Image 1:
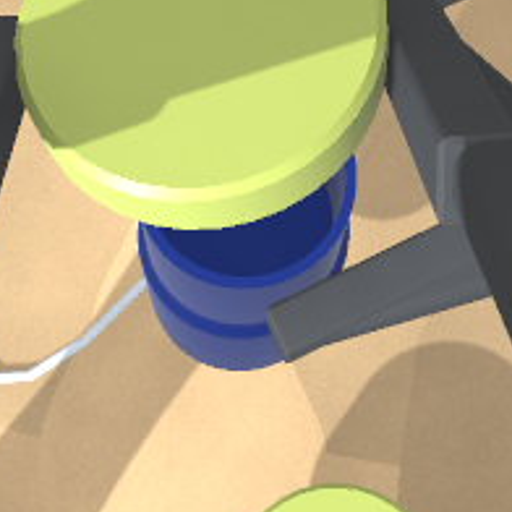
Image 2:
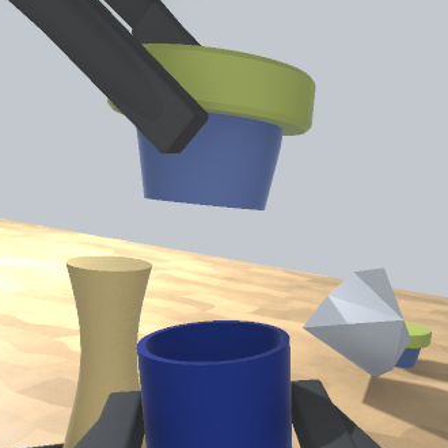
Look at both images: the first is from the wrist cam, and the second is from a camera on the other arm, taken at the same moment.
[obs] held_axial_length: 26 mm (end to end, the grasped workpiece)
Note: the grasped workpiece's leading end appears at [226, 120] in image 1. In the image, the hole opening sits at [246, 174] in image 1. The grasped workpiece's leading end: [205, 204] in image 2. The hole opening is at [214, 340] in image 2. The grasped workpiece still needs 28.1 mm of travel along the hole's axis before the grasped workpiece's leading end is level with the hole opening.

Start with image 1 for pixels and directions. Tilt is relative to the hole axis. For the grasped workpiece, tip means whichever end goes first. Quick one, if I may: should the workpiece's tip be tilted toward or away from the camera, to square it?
Away
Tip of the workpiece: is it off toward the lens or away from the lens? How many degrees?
Toward the lens, 5°
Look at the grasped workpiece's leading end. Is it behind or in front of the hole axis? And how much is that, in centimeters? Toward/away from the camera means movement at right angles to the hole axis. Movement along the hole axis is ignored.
0.16 cm in front
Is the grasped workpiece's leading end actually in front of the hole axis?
yes
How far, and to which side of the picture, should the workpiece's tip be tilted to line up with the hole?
6° to the left
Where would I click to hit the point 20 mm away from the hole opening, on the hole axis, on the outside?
[248, 129]
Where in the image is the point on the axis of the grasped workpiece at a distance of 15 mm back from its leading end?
[212, 64]
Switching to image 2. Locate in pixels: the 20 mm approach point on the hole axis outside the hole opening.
[208, 245]
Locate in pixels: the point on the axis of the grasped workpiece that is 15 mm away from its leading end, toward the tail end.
[210, 127]
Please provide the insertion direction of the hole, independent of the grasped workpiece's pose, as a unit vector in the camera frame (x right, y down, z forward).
[0.02, 0.96, 0.29]
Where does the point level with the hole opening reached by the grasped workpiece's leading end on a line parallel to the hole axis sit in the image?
[212, 335]
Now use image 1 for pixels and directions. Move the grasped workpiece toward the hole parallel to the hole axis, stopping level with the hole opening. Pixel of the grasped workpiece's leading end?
[226, 185]
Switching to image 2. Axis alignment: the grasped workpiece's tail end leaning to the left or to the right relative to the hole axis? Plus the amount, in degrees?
8° right
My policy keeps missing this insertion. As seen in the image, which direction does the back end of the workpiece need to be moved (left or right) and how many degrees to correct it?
Left, 8 degrees
